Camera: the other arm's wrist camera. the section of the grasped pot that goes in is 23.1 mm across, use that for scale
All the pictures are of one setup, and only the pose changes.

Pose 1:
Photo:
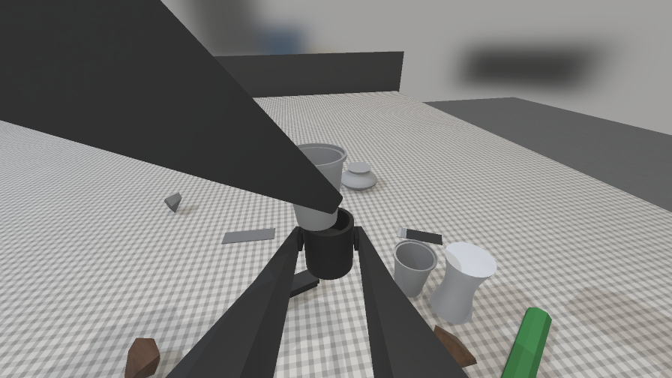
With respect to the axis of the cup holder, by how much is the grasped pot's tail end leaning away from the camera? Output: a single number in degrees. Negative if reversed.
0.0
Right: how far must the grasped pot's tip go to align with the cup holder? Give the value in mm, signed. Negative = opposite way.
+6.3
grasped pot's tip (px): (316, 218)
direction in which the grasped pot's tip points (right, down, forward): [0.02, 0.87, 0.50]
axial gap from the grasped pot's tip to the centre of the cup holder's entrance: 0.2 mm

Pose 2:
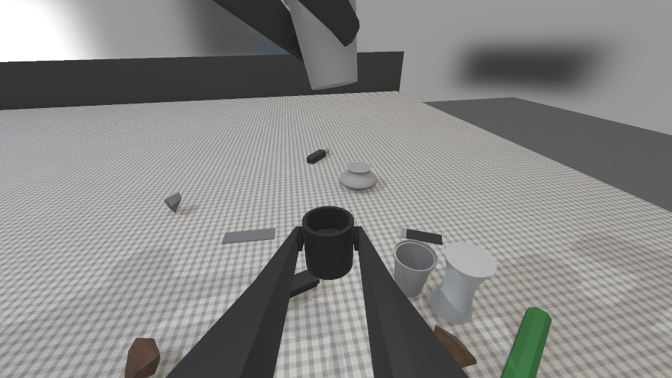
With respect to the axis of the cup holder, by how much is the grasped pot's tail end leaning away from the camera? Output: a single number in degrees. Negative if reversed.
+8.8
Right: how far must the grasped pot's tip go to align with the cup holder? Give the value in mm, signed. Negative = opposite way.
-5.4
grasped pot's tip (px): (334, 85)
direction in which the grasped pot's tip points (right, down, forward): [0.16, 0.92, 0.35]
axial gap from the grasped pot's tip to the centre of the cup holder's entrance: 69.0 mm

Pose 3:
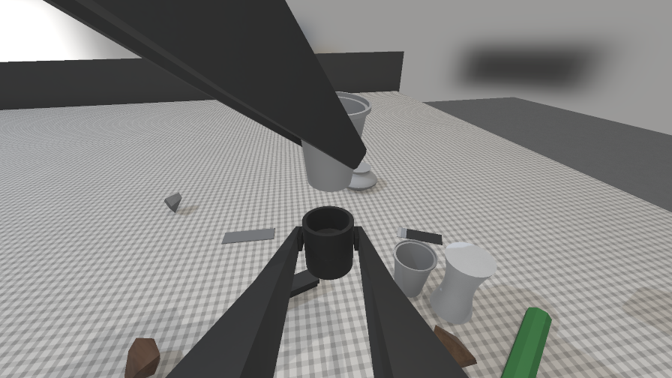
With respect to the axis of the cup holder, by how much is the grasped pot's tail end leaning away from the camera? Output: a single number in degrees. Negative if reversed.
-8.5
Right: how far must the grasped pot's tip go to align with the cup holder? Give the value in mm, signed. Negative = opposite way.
-1.6
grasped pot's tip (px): (329, 178)
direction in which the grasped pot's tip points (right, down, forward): [-0.03, 0.79, 0.62]
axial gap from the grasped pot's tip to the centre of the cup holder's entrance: 25.4 mm

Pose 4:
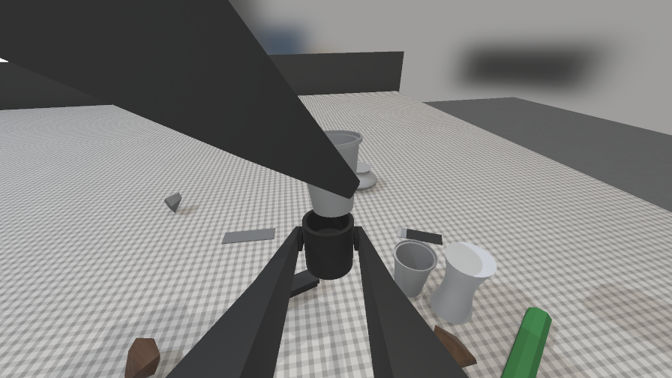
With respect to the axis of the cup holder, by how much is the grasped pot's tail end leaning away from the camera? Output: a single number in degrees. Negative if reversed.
+2.8
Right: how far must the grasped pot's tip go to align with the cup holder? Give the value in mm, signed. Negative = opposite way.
-3.2
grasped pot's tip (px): (333, 206)
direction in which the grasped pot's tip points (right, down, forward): [0.06, 0.89, 0.45]
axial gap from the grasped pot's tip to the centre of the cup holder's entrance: 7.0 mm

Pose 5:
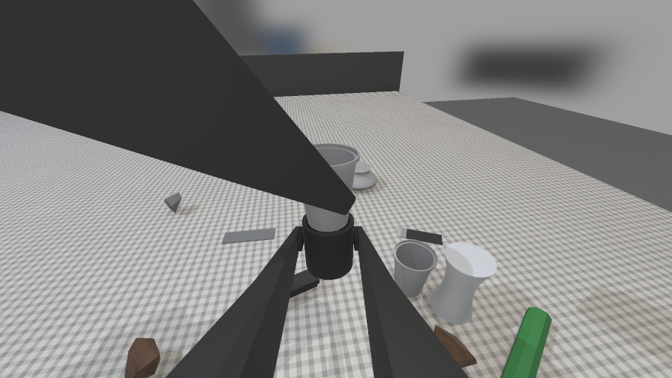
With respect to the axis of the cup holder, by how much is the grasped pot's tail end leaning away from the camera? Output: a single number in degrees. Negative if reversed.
0.0
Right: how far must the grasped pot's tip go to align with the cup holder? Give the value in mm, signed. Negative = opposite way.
0.0
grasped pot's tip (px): (327, 219)
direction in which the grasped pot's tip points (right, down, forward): [0.02, 0.87, 0.50]
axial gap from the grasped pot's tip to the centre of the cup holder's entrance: 0.2 mm

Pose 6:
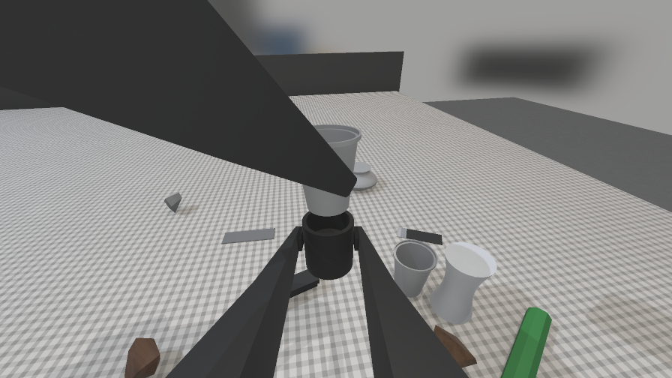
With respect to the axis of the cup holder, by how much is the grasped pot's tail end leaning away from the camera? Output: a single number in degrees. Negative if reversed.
+0.1
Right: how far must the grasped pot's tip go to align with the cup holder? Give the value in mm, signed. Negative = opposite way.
-0.4
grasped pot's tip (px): (328, 204)
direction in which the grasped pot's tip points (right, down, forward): [0.02, 0.87, 0.49]
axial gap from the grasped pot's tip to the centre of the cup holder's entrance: 10.7 mm

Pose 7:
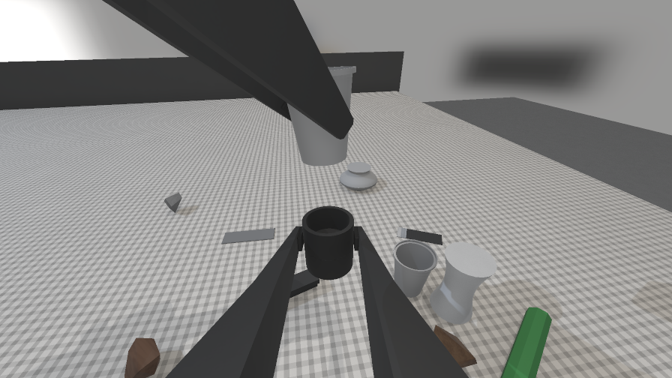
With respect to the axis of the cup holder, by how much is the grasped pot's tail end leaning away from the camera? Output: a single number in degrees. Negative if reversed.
-0.4
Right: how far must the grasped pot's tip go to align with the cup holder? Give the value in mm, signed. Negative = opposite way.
+0.7
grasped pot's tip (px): (324, 157)
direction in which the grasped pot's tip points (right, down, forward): [0.07, 0.86, 0.50]
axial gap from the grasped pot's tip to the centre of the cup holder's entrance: 37.2 mm

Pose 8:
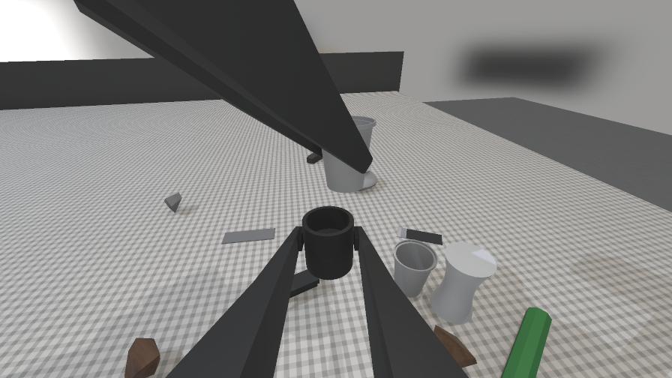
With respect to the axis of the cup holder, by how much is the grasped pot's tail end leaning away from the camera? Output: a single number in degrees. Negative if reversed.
+2.2
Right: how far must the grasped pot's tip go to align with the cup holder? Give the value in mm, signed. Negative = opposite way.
-10.8
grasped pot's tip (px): (345, 184)
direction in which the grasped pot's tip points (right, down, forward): [0.02, 0.89, 0.46]
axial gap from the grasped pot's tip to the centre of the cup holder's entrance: 10.7 mm
